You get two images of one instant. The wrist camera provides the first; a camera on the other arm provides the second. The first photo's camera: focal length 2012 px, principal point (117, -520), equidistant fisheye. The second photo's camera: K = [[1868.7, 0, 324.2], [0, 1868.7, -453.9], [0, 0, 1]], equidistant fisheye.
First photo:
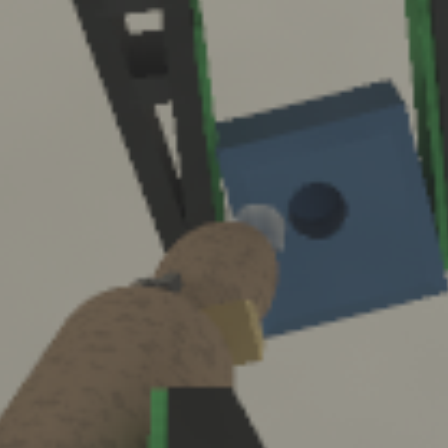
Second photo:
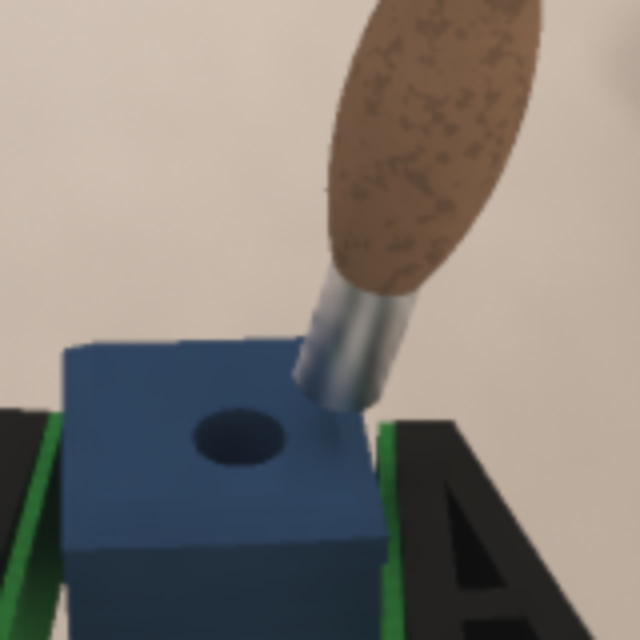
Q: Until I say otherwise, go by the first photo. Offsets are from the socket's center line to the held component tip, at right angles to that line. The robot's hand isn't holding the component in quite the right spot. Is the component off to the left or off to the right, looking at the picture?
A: It's off to the left.
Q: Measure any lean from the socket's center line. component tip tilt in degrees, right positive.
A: 13
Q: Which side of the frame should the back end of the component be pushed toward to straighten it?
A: Right
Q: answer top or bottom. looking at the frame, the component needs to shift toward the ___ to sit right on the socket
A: top
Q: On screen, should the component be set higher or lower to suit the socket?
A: higher
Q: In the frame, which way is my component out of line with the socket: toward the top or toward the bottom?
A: bottom
